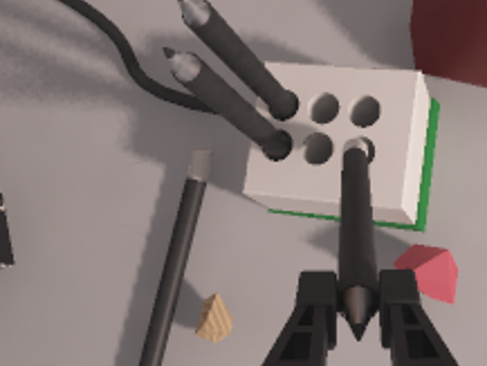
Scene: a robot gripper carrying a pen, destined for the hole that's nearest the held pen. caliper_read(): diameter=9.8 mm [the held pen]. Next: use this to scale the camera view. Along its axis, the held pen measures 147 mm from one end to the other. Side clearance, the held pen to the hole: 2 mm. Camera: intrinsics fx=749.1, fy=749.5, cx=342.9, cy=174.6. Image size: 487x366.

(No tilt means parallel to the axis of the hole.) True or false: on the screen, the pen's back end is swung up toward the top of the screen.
False
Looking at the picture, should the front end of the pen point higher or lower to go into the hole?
lower
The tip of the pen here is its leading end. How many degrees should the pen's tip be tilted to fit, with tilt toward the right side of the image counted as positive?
10°
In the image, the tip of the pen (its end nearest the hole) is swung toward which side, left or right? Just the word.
left
